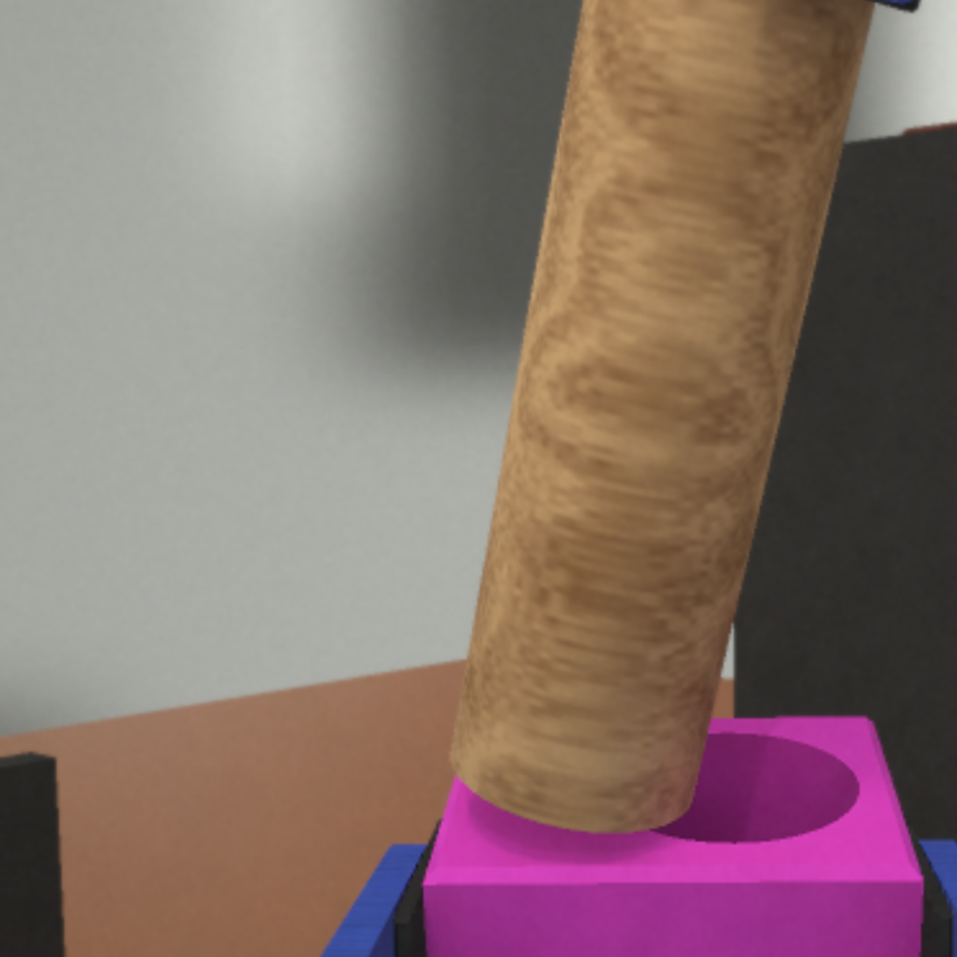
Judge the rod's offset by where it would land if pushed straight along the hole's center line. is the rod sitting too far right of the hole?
no
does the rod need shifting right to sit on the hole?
yes
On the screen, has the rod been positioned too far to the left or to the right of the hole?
It has been positioned too far to the left.
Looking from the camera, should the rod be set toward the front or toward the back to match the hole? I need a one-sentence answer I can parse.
It should be set toward the back.
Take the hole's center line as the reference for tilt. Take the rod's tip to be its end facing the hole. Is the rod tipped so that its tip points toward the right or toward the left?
Its tip points toward the left.
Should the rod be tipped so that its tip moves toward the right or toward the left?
Its tip should move toward the right.
